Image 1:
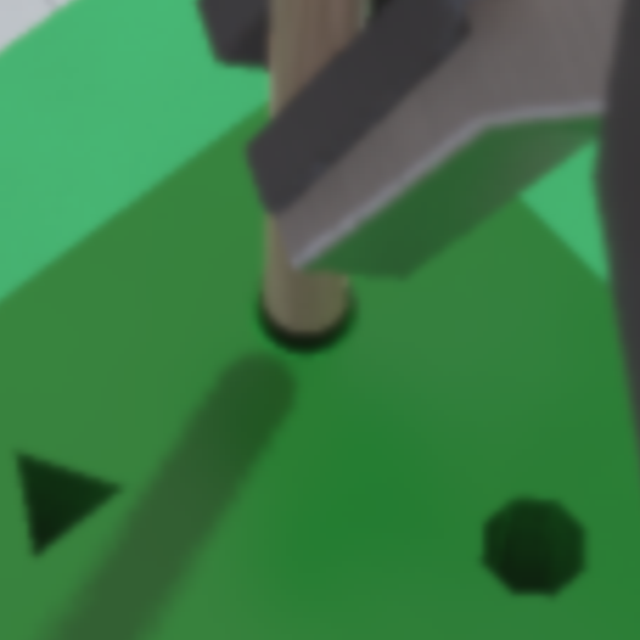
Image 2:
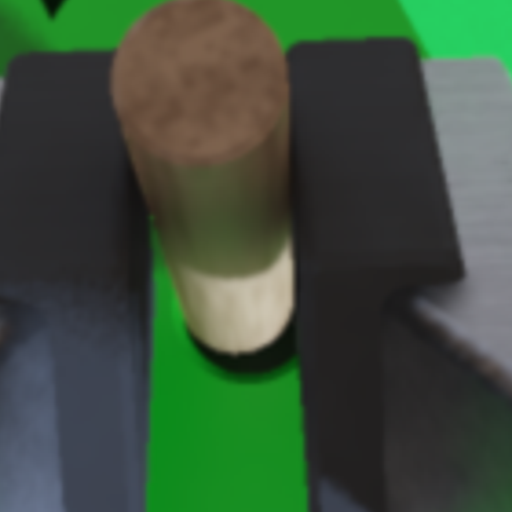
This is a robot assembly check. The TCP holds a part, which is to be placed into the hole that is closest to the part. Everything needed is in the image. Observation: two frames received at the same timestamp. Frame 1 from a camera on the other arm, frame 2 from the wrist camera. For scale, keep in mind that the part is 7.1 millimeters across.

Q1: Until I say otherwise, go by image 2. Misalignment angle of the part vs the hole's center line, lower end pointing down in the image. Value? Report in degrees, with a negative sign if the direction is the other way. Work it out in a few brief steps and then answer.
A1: Lower end at (236,296)
50 mm back along its center line: (208,131)
If it were straight, that would be at (208,132)
The difference has a component of 0.9 px up in the image
At about 22.26 px/mm, that's 0.9 / 22.26 = 0.0 mm
Its upper end leans asin(0.0 / 50) = 0° that way
Answer: 0
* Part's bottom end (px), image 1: (305,296)
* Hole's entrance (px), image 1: (304,308)
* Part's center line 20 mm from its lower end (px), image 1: (310,187)
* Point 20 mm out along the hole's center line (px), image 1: (309,201)
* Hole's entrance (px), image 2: (248,306)
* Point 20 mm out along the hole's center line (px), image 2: (241,257)
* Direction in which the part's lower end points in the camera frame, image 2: [0.00, 0.27, 0.96]
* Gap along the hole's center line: 3.7 mm
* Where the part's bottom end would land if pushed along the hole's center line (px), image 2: (237,304)
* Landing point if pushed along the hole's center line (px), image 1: (304,315)
